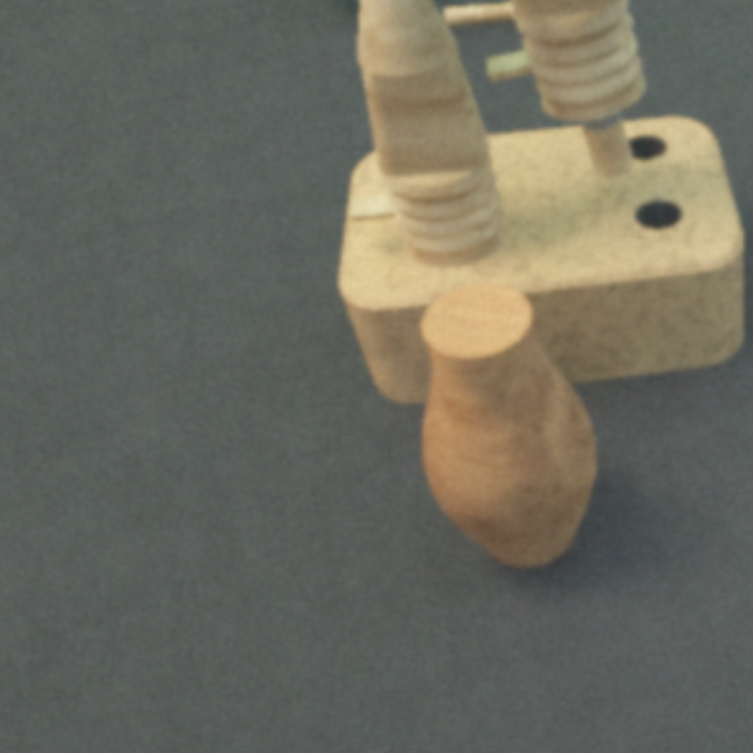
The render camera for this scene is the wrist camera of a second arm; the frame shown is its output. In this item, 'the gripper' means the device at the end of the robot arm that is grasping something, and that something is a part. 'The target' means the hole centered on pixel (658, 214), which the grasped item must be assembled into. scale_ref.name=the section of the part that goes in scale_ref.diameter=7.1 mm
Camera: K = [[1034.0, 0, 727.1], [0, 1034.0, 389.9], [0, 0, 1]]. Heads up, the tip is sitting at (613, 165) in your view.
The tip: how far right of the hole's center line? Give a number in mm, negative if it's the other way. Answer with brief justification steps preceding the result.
Tip at (613, 165), hole at (658, 214)
Gap along the axis ≈ 4.8 mm
Pushed straight in, it lands at (615, 187)
Its miss has a component of 40.5 px left
Scale that way ≈ 5.63 px/mm
Offset = 40.5 / 5.63 = 7.2 mm
Answer: -7.2

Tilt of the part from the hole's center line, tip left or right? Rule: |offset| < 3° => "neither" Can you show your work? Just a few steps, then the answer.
Tip at (613, 165)
30 mm back along its center line: (571, 7)
If it were straight, that would be at (596, 4)
The difference has a component of 25.1 px left
At about 6.44 px/mm, that's 25.1 / 6.44 = 3.9 mm
Its back end leans asin(3.9 / 30) = 7° that way, so its tip points right
Answer: right

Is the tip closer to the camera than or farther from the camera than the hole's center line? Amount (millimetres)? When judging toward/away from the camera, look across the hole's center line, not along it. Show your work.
Tip at (613, 165), hole at (658, 214)
Gap along the axis ≈ 4.8 mm
Pushed straight in, it lands at (615, 187)
Its miss has a component of 30.4 px farther from the camera
Scale that way ≈ 3.41 px/mm
Offset = 30.4 / 3.41 = 8.9 mm
Answer: farther, 8.9 mm
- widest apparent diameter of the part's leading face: 40 px
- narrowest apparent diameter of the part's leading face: 23 px
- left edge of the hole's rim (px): (635, 216)
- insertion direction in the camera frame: [0.01, 0.68, 0.73]
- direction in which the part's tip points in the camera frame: [0.14, 0.66, 0.74]
